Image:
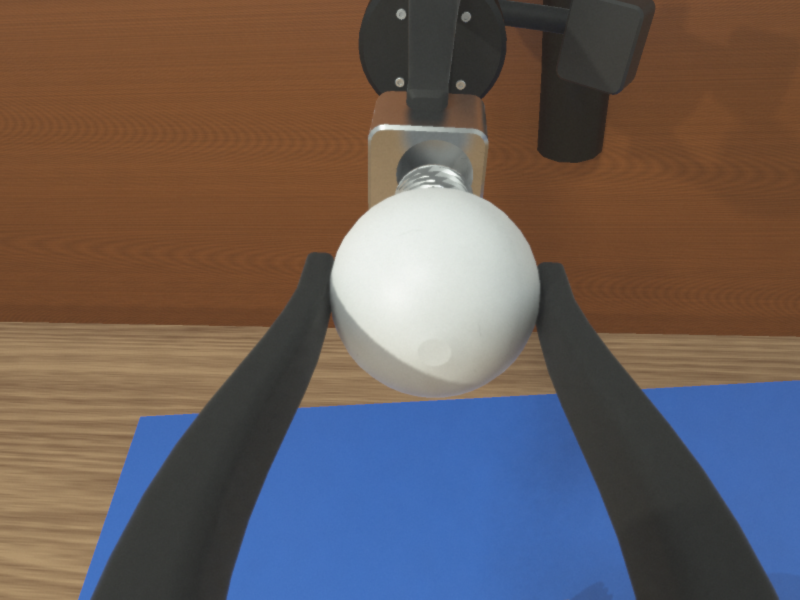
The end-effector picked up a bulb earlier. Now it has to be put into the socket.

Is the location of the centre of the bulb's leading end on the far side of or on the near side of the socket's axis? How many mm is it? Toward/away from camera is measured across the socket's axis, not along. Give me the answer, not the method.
Near side, 3.3 mm

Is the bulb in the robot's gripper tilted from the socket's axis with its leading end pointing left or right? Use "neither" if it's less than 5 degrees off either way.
neither

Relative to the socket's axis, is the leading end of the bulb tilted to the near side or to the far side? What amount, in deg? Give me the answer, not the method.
Far side, 7 degrees

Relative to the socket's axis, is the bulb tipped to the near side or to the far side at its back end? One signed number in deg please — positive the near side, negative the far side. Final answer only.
+7

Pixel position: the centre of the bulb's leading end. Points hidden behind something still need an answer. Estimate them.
[433, 201]

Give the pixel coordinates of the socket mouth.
[434, 175]

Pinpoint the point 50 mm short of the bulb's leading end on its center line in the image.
[433, 278]

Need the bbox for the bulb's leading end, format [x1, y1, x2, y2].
[396, 165, 470, 234]

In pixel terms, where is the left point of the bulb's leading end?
[396, 199]

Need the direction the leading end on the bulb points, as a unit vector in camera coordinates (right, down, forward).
[0.04, -0.52, 0.85]

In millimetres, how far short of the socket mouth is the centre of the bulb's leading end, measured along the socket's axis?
23.2 mm

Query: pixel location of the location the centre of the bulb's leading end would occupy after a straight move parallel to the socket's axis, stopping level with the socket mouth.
[434, 167]

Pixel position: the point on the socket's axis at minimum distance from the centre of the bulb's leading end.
[433, 210]
